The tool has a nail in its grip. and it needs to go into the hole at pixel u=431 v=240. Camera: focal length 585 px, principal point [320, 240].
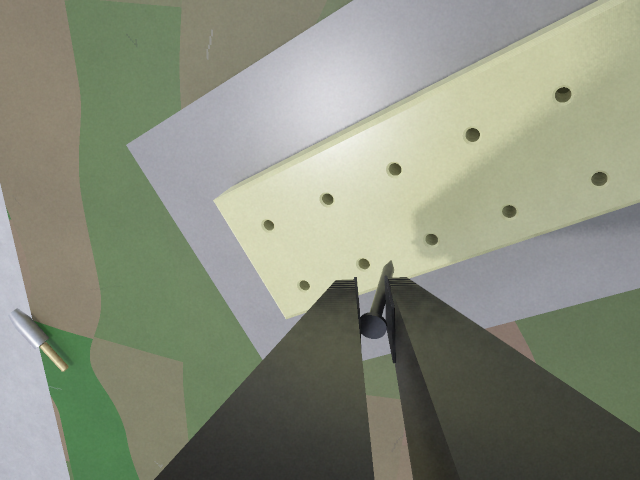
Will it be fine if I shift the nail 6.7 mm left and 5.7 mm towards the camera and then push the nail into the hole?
No. That move goes the wrong way. Swing the nail's rear end 6.3 deg left, pivoting on its tip. Shift the nail 6.7 mm right and 5.7 mm towards the camera. Then guide it straight in.
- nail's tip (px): [391, 260]
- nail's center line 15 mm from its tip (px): [381, 294]
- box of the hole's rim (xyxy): [424, 234, 437, 246]
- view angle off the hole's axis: 27.8 deg
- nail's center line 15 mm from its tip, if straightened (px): [374, 291]
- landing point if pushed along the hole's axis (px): [398, 246]
